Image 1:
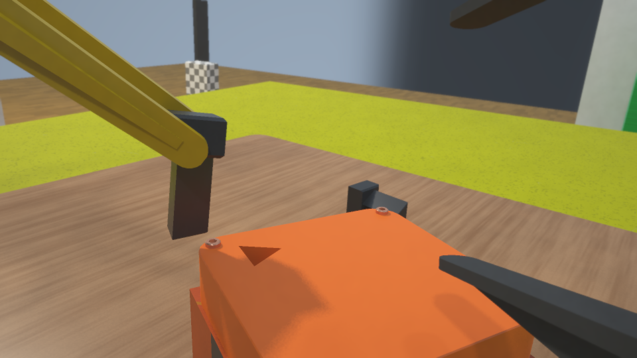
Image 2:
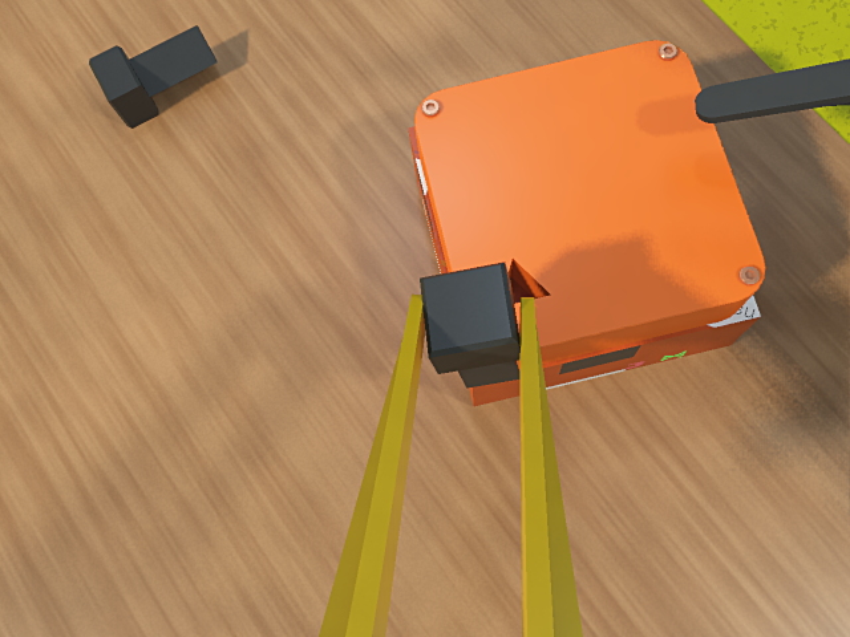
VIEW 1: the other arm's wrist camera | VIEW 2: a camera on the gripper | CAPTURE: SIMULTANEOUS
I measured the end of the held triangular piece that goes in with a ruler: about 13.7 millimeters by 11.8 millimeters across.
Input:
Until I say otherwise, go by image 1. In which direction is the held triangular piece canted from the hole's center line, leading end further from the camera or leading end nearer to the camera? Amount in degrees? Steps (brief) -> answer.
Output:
If it were straight, the held triangular piece would be seen about 64° from end-on
It's seen about 72° from end-on
Its rear end leans 72 - 64 = 8° further from the camera, so its leading end points nearer to the camera
So: 8 degrees nearer

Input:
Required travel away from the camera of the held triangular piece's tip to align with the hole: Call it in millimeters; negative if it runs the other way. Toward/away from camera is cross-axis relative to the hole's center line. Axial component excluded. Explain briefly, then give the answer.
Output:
Image 1: leading end at x=182, y=233, hole at x=258, y=253
Image 2: leading end at x=492, y=368, hole at x=520, y=286
Let g be the gap along the axis, d the offset away from image 1's camera, and s the offset to the right in image 1
s ≈ -23.3 mm
In image 1 it looks 6.5 mm out along the axis: 0.87 g + 0.48 d + 0.04 s = 6.5
In image 2 it looks -4.5 mm across the axis (right is positive): -1.0 d - 0.07 s = -4.5
Solving: g = 5.2 mm, d = 6.1 mm
So: -6.1

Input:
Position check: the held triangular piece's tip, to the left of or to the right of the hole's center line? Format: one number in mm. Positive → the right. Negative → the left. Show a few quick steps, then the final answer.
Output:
Leading end at x=182, y=233, hole at x=258, y=253
Gap along the axis ≈ 5.2 mm
Pushed straight in, it lands at x=183, y=248
Its miss has a component of 74.9 px to the left
Scale that way ≈ 3.21 px/mm
Offset = 74.9 / 3.21 = 23.3 mm
So: -23.3

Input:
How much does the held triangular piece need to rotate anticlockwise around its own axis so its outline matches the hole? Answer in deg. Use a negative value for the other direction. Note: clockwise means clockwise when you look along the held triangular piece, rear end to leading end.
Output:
6
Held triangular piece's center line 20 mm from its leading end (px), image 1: x=186, y=171
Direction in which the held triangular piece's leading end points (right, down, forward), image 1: [-0.11, 0.98, 0.16]
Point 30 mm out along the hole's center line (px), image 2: x=525, y=243
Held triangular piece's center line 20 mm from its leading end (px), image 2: x=479, y=339
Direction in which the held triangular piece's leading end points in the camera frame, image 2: [0.21, 0.39, 0.90]
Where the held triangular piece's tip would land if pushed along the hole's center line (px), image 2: x=492, y=373

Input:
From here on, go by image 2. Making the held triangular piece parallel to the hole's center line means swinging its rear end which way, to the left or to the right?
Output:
Right

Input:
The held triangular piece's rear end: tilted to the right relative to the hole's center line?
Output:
No
